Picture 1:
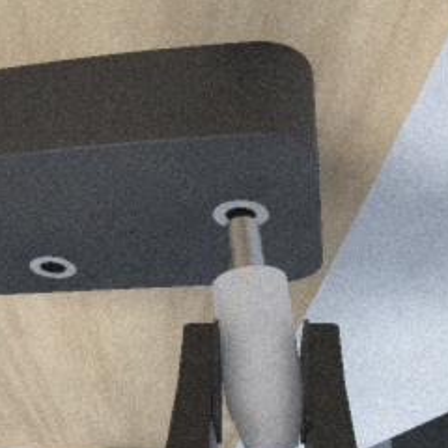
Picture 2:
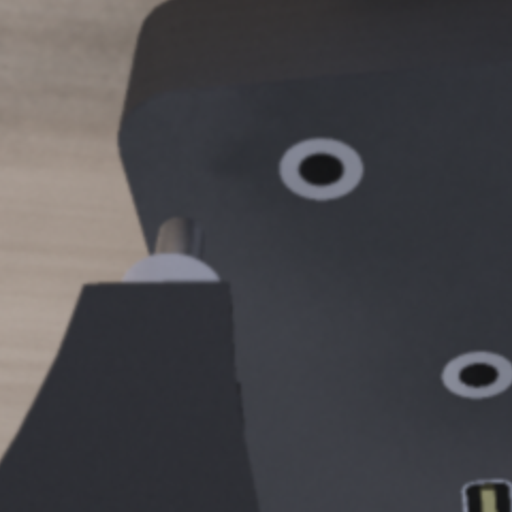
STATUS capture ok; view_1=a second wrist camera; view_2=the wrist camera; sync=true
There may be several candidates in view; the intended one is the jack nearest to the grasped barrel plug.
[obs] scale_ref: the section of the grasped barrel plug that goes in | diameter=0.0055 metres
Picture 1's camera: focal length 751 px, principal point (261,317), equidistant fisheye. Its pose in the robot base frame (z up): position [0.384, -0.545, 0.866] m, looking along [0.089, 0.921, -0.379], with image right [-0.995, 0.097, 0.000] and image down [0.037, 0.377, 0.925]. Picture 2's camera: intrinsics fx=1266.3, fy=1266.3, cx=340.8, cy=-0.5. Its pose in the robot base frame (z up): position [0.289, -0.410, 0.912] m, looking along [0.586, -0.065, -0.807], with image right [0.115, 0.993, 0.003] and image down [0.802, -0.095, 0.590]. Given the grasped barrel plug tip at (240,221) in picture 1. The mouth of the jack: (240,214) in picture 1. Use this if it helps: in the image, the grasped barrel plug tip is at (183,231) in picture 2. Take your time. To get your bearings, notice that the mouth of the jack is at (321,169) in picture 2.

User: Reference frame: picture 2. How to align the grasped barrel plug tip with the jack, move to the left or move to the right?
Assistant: right

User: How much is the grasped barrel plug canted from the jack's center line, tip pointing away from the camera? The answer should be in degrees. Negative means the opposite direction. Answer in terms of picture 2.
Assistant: 8

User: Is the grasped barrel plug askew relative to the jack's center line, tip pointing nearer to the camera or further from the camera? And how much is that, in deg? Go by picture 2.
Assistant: further, 8°

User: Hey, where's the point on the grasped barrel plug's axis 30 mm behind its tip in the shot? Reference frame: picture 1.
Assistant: (265,400)

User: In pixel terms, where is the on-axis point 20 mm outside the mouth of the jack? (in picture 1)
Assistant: (239,314)

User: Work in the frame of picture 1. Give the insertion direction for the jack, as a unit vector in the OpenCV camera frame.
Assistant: [0.00, -0.93, 0.38]

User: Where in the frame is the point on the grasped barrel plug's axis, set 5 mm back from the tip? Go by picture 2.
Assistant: (178,258)

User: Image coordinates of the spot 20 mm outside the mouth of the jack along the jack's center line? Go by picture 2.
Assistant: (319,292)

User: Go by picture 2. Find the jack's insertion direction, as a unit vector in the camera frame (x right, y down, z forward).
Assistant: [0.00, -0.59, 0.81]

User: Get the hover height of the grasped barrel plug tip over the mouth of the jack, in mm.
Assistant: 11 mm

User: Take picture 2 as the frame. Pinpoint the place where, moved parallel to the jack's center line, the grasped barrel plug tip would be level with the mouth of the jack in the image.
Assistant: (191,168)

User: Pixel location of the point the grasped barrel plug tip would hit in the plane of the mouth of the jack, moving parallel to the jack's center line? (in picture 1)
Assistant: (241,166)

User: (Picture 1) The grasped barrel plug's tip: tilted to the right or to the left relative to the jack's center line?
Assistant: left

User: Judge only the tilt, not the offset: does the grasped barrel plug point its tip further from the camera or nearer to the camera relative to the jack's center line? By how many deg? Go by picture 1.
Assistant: 0°

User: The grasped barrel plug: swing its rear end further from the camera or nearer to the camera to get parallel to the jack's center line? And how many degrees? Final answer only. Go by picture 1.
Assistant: 0°
